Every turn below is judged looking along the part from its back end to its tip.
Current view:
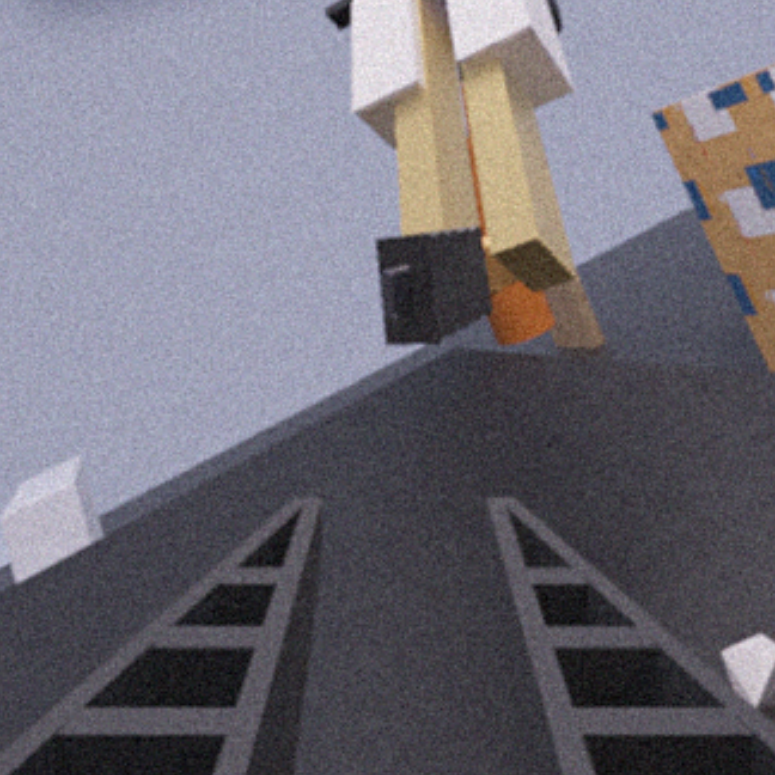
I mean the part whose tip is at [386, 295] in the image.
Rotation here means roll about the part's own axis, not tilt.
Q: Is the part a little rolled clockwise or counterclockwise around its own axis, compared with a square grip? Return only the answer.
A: Counterclockwise
